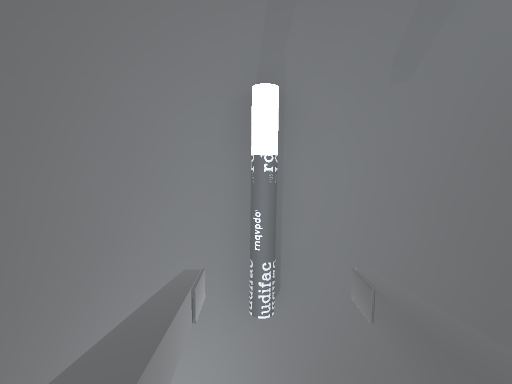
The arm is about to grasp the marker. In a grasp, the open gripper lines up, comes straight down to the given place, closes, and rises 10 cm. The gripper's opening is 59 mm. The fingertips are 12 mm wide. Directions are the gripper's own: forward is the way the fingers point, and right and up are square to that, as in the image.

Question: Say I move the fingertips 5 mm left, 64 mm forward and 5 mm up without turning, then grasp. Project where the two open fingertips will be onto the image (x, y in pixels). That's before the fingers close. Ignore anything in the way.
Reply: (215, 232) and (308, 232)

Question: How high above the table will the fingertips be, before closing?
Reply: 6 mm

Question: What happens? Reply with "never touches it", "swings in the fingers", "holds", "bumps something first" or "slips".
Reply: holds

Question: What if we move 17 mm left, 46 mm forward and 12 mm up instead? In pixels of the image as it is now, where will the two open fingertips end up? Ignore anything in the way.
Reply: (189, 227) and (294, 228)

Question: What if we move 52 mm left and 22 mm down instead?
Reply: (78, 334) and (223, 334)
